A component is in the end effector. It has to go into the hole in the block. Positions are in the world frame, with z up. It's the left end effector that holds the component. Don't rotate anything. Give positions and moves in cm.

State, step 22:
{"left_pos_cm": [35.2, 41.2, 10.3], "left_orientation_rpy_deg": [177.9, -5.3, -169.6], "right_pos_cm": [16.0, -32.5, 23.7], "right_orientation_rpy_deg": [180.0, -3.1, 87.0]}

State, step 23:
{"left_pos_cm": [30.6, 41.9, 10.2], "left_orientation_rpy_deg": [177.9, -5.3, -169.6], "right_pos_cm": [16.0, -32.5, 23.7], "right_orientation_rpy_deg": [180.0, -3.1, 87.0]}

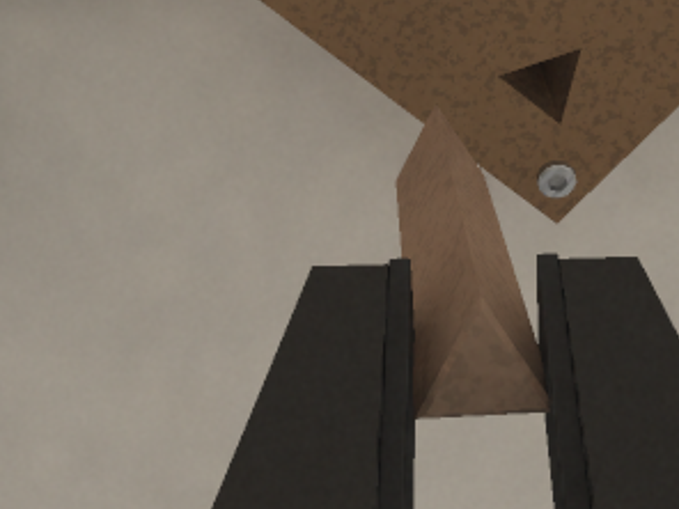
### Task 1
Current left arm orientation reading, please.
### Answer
[177.9, -5.3, -169.6]

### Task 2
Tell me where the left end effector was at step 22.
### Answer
[35.2, 41.2, 10.3]

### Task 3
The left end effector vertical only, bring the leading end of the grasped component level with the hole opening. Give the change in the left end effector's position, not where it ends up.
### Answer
[0.0, 0.0, -1.4]

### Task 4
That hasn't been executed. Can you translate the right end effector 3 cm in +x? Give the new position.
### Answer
[19.0, -32.5, 23.7]
